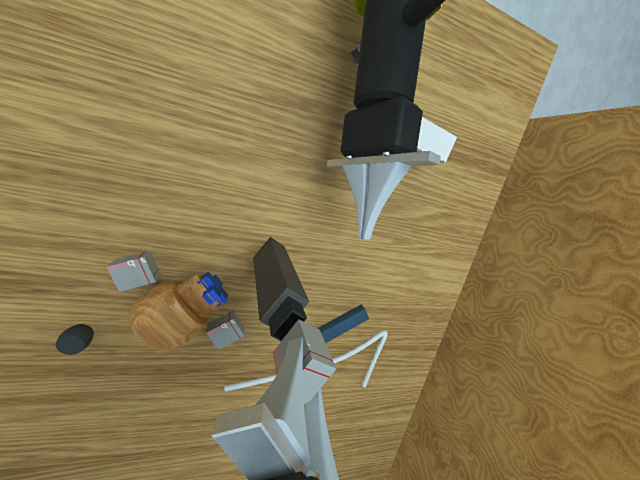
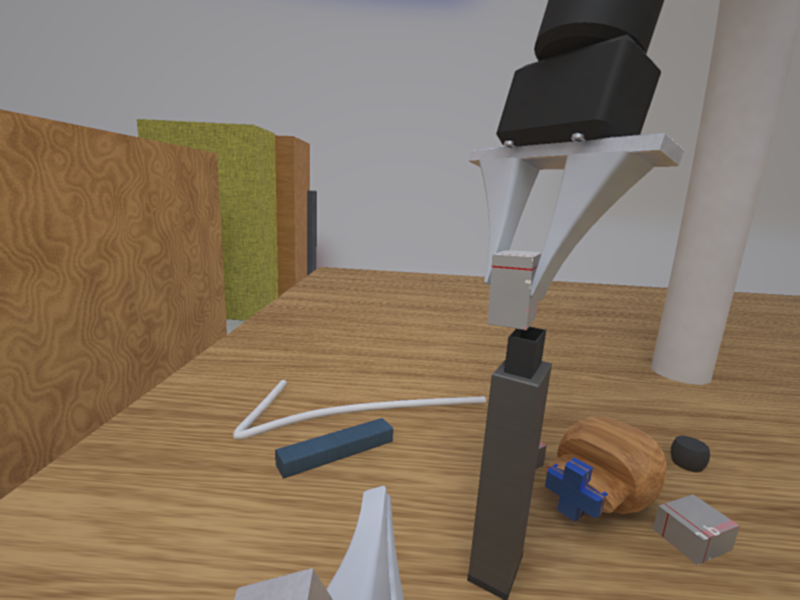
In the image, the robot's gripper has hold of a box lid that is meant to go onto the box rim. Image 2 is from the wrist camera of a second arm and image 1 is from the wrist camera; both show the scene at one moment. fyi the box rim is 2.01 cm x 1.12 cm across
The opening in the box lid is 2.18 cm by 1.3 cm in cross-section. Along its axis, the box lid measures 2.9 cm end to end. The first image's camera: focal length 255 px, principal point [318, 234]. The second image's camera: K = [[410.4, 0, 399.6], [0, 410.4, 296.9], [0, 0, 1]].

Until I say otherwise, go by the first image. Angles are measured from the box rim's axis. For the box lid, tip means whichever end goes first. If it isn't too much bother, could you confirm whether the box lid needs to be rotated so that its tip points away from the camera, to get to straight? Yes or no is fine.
Yes
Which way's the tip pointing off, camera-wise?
Toward the camera.
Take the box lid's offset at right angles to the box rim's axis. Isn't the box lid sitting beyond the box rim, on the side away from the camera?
Yes
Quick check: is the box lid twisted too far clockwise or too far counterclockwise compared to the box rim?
counterclockwise
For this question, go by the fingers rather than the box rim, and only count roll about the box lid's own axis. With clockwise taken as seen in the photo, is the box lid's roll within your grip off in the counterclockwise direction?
Yes
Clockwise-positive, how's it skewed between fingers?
-32°
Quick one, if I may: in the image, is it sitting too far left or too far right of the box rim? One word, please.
right
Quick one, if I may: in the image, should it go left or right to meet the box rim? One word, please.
left
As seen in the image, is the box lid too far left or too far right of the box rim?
Too far right
